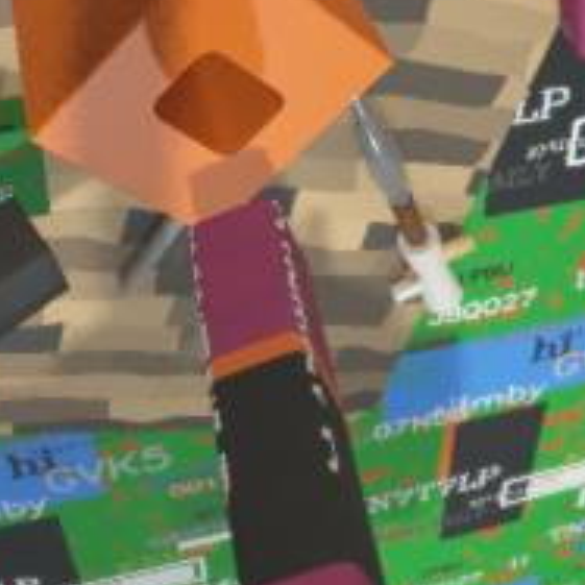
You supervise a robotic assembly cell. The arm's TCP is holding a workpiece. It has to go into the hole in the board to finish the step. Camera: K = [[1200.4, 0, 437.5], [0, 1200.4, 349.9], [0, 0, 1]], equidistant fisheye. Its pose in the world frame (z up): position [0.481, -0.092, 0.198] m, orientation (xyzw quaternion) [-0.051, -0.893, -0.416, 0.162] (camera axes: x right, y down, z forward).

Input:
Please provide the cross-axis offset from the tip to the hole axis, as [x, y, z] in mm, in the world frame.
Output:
[-1.8, -5.4, 0.0]
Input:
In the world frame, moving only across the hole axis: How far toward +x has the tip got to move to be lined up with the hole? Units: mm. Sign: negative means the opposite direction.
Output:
-1.8
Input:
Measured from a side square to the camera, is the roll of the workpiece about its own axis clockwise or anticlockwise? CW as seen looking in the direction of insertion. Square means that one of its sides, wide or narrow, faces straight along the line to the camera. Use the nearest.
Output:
anticlockwise
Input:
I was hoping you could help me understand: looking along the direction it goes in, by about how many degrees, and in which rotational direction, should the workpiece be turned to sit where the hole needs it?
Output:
25° counterclockwise
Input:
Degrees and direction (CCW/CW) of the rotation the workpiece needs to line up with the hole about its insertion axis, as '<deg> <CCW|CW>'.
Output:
25 CCW
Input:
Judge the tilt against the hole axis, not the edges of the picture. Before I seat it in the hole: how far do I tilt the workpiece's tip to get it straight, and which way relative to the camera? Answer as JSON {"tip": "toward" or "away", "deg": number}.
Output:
{"tip": "toward", "deg": 3}
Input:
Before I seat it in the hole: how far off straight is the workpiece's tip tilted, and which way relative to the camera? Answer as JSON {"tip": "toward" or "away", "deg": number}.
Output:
{"tip": "away", "deg": 3}
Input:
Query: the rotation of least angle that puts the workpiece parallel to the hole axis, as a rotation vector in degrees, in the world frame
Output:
[-2, -6, 0]
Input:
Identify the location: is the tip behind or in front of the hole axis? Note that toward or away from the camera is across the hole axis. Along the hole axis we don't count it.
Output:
behind
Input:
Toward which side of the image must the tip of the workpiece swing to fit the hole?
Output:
Left
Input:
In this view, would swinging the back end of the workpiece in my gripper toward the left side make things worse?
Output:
Yes
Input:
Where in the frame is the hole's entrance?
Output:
[219, 105]
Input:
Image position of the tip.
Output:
[249, 251]
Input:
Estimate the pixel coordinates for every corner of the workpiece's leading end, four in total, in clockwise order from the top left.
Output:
[182, 228], [272, 192], [313, 273], [228, 306]
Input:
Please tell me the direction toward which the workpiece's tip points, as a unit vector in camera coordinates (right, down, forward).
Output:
[-0.23, -0.72, 0.66]
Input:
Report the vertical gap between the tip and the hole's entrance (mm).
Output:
26.8 mm
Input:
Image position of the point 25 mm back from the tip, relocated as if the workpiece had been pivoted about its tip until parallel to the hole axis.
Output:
[295, 385]
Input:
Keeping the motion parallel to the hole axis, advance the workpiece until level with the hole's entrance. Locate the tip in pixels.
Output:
[210, 135]
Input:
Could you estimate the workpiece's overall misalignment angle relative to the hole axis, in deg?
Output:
7°
